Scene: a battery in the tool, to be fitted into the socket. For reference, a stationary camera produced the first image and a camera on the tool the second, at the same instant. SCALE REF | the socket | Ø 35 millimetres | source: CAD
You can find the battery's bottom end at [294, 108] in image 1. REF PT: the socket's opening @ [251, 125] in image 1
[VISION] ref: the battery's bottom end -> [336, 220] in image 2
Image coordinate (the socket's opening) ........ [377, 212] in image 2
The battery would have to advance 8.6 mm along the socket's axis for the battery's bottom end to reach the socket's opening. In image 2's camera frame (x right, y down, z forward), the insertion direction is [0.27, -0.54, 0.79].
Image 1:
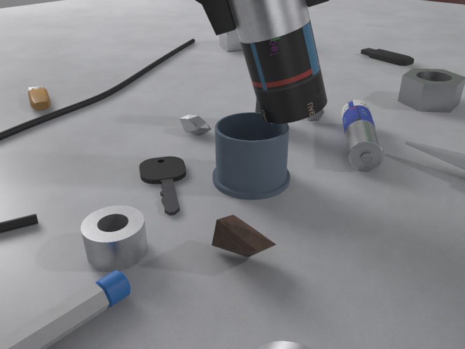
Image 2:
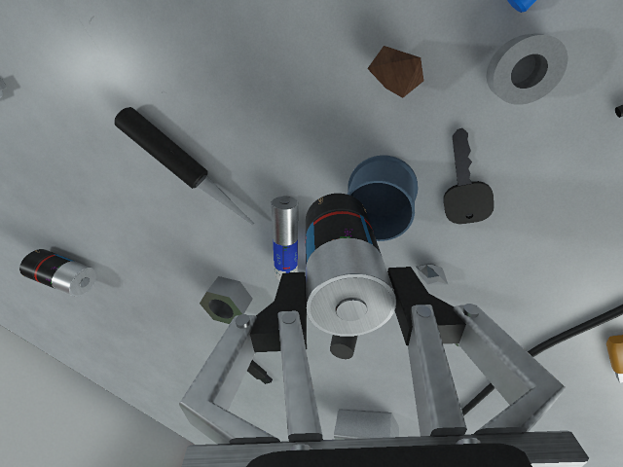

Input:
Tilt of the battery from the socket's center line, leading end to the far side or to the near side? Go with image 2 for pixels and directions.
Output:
Far side

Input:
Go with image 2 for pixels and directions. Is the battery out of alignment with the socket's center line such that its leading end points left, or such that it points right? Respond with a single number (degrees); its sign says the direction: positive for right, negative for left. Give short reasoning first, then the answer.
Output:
Leading end at [336, 220]
50 mm back along its center line: [347, 286]
If it were straight, that would be at [311, 284]
The difference has a component of 35.5 px right
At about 2.53 px/mm, that's 35.5 / 2.53 = 14.0 mm
Its tail end leans asin(14.0 / 50) = 16° that way, so its leading end points left
=> -16

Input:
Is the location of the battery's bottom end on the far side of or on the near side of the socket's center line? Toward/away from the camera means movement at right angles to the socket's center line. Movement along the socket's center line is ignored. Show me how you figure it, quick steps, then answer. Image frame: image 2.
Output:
Image 2: leading end at [336, 220], socket at [377, 212]
Image 1: leading end at [294, 108], socket at [251, 125]
Let g be the gap along the axis, d the offset away from image 2's camera, and s the offset to the right in image 2
s ≈ -20.1 mm
In image 2 it looks 7.5 mm out along the axis: 0.5 g + 0.86 d + 0.11 s = 7.5
In image 1 it looks 8.6 mm out along the axis: 0.92 g + 0.39 d + 0.09 s = 8.6
Solving: g = 8.7 mm, d = 6.3 mm
=> Far side
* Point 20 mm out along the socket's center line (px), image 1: [252, 87]
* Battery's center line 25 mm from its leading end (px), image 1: [282, 60]
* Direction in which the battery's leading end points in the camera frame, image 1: [0.30, 0.84, 0.46]
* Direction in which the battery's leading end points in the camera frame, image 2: [-0.01, -0.55, 0.83]
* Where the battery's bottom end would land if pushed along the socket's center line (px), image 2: [339, 212]
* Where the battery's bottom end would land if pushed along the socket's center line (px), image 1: [293, 124]

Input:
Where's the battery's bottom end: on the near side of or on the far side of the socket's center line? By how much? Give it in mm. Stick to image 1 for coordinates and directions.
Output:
Far side, 2.8 mm

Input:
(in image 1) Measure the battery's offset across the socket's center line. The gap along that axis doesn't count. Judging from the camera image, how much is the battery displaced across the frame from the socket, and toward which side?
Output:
20.8 mm toward the right
